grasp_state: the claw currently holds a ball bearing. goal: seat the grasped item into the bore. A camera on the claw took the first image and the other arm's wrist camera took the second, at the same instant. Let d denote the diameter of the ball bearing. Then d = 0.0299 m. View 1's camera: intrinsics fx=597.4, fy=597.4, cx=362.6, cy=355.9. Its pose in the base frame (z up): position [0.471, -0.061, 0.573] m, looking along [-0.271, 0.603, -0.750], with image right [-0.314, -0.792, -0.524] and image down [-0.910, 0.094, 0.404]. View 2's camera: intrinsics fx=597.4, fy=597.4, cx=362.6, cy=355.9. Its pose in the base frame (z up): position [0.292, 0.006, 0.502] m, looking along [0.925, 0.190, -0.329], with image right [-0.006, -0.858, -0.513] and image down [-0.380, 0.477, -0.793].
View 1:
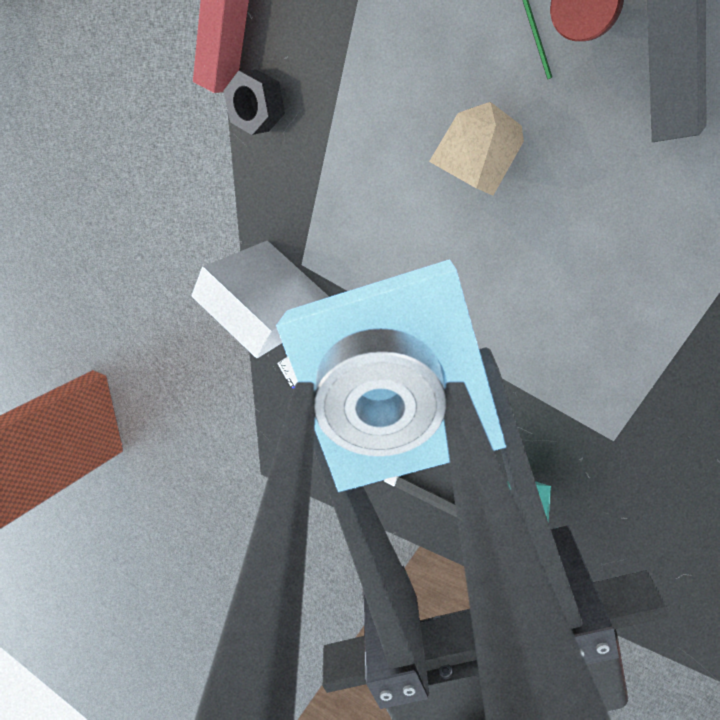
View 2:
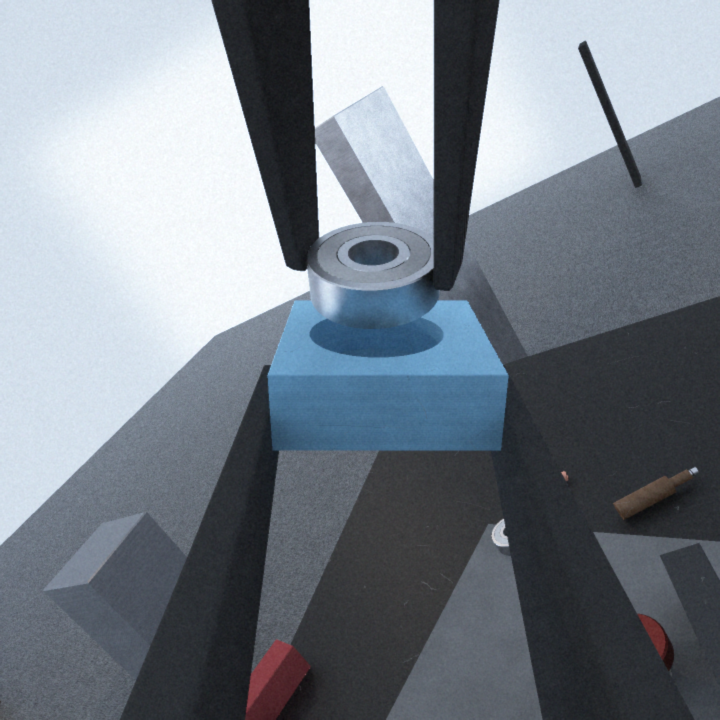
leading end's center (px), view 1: [379, 381]
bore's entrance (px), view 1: [387, 391]
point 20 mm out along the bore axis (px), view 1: [387, 423]
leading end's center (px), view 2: [374, 290]
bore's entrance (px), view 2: [376, 332]
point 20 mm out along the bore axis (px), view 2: [377, 244]
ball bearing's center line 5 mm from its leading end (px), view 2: [374, 271]
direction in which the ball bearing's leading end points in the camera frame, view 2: [0.04, 0.77, 0.63]
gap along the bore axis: 8.1 mm
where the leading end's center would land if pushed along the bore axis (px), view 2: [374, 323]
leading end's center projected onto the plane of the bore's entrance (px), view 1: [379, 370]

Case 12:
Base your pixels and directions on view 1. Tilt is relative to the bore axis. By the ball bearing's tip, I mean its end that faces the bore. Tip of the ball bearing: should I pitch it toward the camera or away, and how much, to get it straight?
Away, 17°

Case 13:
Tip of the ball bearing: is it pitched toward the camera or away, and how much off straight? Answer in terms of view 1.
Toward, 17°

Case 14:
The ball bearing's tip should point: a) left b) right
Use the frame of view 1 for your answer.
b

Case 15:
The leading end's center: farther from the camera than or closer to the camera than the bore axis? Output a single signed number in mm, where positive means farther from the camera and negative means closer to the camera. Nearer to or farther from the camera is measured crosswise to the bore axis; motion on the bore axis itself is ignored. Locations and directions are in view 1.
-5.5

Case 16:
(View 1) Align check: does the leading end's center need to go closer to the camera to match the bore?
no

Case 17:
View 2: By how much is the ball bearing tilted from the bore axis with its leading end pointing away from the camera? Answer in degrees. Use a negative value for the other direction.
17

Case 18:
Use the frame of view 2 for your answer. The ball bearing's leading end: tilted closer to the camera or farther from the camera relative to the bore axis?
farther

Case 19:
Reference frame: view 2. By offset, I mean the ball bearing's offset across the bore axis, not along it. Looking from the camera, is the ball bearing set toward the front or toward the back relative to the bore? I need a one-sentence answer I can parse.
It is set toward the back.

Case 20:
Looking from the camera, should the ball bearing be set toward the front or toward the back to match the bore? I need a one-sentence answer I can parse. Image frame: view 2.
It should be set toward the front.

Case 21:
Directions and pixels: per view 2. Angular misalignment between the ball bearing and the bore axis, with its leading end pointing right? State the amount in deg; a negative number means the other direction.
2

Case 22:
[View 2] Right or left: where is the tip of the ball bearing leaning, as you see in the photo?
right
